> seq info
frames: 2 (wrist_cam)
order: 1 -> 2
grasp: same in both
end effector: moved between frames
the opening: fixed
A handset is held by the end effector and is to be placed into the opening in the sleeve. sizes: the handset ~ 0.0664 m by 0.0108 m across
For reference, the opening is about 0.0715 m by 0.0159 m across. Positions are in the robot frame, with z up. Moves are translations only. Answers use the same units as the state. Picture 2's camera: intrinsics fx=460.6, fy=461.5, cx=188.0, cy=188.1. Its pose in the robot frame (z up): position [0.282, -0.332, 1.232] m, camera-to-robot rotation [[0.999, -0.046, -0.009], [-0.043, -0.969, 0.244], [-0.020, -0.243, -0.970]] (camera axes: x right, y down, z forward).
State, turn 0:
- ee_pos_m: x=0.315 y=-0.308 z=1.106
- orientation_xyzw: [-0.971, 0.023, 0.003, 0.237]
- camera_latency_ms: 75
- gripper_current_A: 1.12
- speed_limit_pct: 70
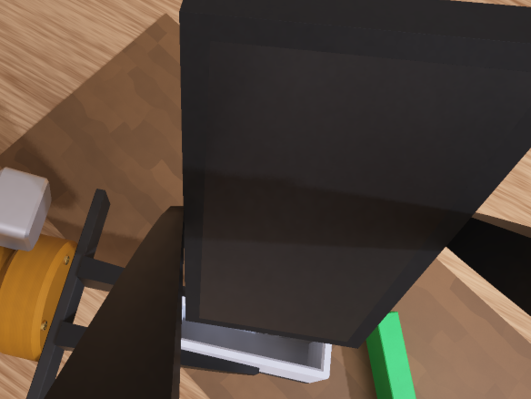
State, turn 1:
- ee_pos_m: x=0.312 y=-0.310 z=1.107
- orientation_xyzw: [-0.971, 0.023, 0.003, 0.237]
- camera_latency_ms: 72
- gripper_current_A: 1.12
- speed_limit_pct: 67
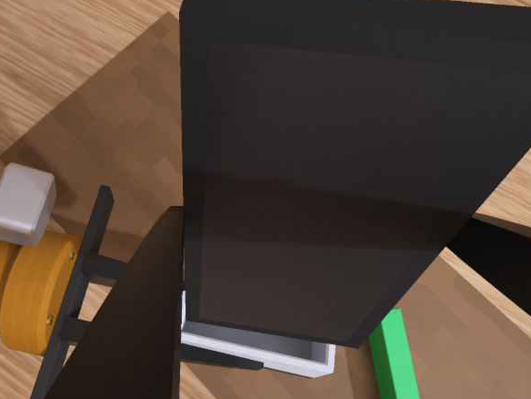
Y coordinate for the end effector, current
-0.310 m

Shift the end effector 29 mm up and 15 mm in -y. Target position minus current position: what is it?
x=0.000 y=-0.015 z=0.029

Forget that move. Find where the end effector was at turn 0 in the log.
x=0.315 y=-0.308 z=1.106
